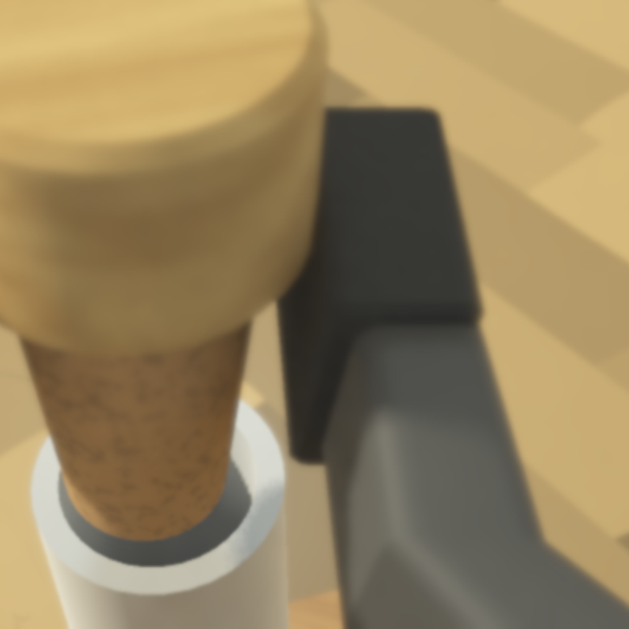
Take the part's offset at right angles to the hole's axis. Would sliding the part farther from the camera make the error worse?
No
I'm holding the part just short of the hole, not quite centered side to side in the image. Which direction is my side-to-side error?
Leftward.
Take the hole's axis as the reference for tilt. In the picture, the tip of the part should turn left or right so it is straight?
right
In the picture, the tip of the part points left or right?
left
